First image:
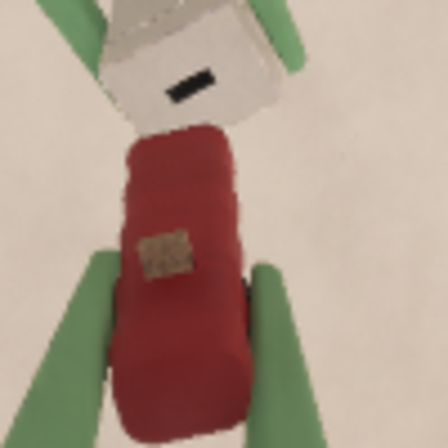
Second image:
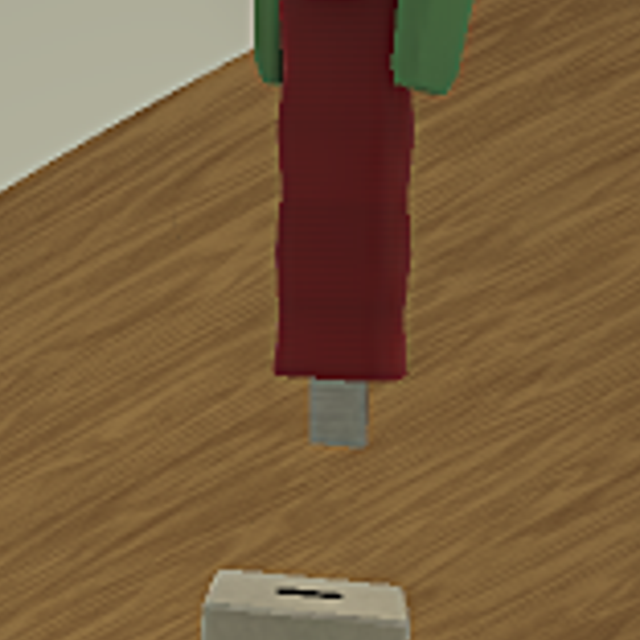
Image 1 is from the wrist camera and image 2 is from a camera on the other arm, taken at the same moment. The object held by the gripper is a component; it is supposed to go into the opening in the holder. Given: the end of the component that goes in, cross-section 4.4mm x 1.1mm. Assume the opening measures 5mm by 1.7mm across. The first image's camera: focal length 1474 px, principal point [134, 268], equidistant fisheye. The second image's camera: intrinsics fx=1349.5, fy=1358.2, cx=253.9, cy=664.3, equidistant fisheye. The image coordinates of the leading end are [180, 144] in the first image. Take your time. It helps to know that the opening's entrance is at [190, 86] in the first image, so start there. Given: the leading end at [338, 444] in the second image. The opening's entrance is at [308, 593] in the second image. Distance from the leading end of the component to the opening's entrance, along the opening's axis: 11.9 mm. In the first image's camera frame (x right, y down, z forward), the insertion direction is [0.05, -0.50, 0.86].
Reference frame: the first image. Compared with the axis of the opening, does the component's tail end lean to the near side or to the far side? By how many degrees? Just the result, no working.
4.5° to the near side
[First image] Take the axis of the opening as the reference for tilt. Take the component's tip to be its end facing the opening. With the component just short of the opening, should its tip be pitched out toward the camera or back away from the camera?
Out toward the camera
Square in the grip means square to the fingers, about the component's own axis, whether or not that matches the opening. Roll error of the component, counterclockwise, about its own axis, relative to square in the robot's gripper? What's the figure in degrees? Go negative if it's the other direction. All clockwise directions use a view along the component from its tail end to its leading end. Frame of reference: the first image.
+18.3
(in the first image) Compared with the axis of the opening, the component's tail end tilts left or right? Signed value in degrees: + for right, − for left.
+1.4
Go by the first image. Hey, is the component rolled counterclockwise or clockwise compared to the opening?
clockwise
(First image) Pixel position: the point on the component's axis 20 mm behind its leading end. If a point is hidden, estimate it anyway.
[181, 229]
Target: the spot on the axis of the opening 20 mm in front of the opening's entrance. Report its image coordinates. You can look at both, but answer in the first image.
[186, 171]
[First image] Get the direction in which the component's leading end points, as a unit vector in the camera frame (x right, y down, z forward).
[0.03, -0.43, 0.90]
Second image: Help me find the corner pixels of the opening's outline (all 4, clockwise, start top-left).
[278, 588], [340, 594], [340, 599], [277, 592]
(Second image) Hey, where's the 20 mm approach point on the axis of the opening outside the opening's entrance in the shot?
[332, 340]
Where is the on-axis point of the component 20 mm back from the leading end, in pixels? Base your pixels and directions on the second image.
[345, 186]
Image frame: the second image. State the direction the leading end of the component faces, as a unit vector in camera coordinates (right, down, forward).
[-0.02, 0.94, 0.33]
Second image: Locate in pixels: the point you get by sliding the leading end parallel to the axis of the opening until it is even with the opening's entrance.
[323, 593]
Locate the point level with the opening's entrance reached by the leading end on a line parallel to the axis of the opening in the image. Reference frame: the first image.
[183, 96]
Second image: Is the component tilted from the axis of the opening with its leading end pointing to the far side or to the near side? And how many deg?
3.0° to the far side
